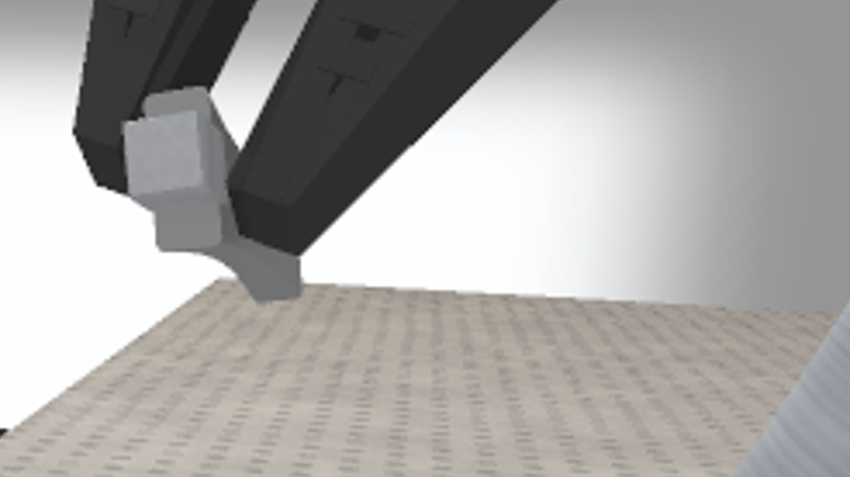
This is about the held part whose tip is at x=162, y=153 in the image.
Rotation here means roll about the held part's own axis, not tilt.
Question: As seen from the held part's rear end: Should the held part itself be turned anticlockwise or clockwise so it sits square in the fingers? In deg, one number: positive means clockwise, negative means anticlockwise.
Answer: -27

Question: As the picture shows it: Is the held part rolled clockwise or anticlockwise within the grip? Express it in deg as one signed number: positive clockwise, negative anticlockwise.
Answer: -27

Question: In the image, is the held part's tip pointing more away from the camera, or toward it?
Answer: Toward
